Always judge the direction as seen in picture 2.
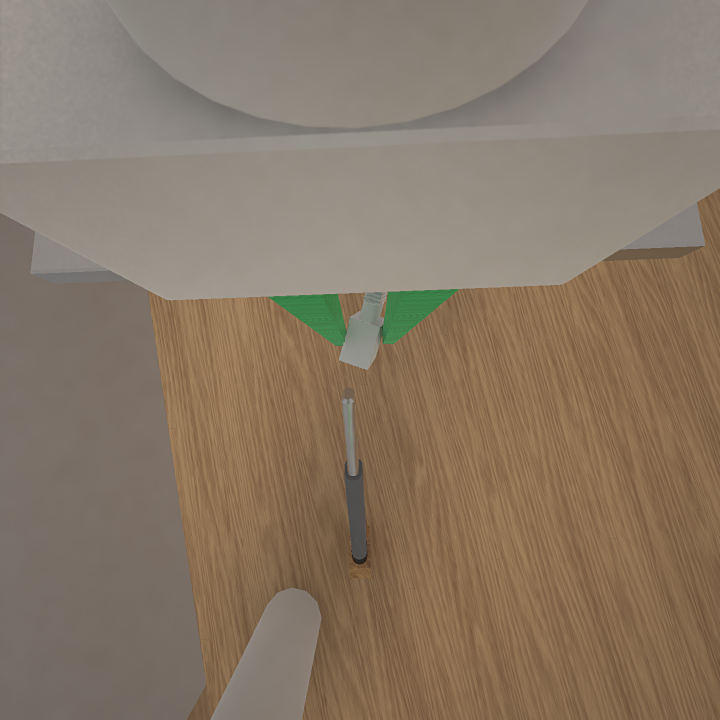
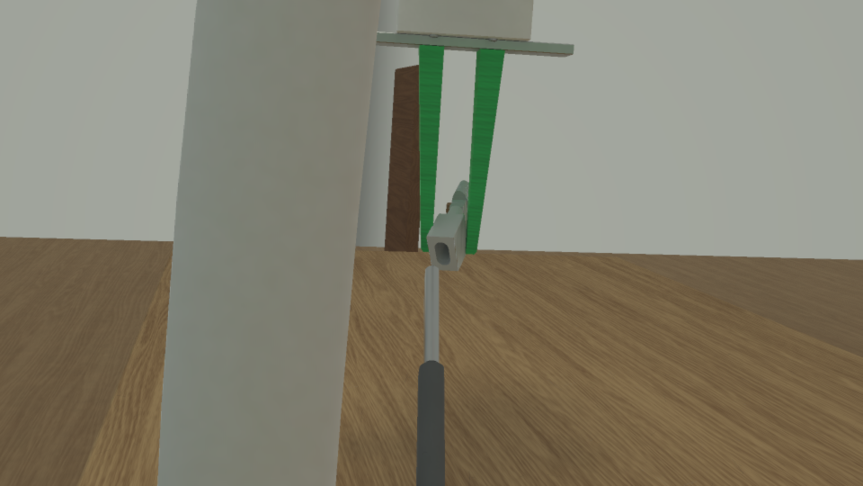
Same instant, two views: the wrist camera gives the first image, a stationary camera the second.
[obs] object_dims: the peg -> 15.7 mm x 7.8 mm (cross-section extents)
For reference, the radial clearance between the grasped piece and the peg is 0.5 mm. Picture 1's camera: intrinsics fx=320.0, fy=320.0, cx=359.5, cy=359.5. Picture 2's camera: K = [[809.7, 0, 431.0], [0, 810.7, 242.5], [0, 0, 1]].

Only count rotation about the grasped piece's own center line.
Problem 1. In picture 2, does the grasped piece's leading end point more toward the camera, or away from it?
Toward
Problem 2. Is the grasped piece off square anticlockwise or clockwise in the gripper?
Anticlockwise
